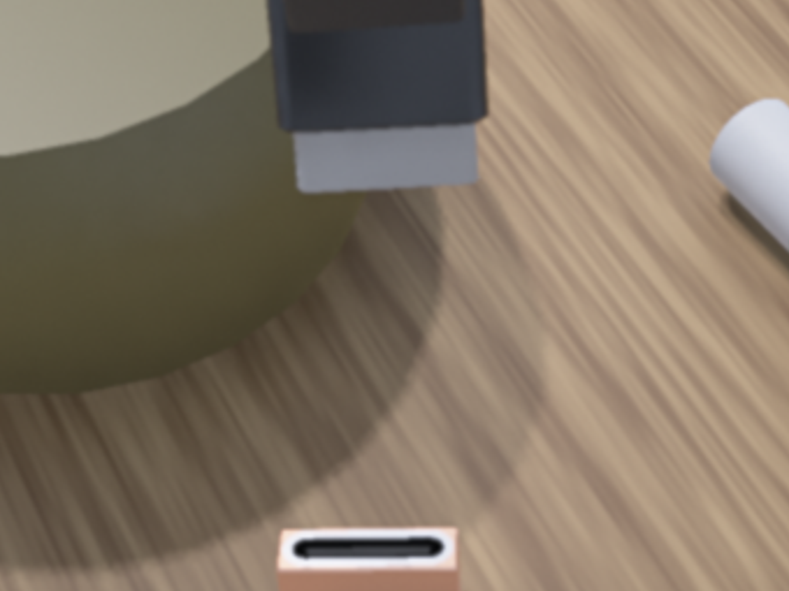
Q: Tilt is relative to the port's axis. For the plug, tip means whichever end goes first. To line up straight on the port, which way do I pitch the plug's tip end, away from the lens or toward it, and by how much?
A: Away from the lens, 22°

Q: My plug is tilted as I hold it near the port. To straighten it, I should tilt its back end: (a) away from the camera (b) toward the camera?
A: b

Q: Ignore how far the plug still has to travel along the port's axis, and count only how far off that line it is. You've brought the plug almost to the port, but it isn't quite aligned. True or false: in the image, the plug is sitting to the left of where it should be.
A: False

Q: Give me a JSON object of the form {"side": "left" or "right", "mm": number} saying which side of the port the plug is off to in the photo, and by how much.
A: {"side": "right", "mm": 7.4}

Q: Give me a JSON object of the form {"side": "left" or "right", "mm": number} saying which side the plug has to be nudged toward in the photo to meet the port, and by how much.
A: {"side": "left", "mm": 7.4}
